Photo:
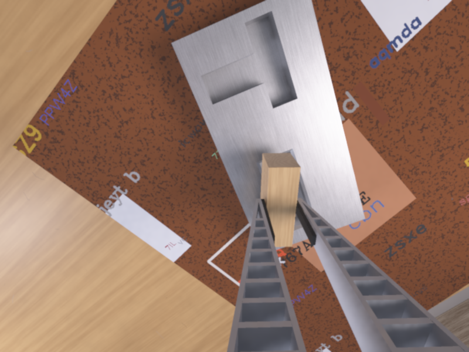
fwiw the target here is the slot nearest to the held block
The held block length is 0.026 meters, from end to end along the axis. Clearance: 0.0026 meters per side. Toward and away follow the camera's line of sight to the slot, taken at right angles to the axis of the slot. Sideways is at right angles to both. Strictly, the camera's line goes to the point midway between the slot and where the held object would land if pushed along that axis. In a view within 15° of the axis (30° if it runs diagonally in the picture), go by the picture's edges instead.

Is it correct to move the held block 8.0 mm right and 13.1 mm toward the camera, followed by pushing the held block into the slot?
No. That move goes the wrong way. Swing the held block's tail end 3 degrees toward the camera, pivoting on its leading end. Roll it 22 degrees counterclockwise, as seen from its tail end. Shift the held block 8.0 mm right and 13.1 mm away from the camera. Then push it straight in.
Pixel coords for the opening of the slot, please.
(288, 193)
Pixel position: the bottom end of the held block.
(273, 190)
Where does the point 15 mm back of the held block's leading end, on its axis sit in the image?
(277, 201)
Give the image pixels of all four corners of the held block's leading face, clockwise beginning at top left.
(262, 153), (290, 152), (283, 223), (259, 224)
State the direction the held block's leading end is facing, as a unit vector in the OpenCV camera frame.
[-0.03, -0.39, 0.92]
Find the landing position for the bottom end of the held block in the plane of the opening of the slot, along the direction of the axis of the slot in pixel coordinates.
(270, 184)
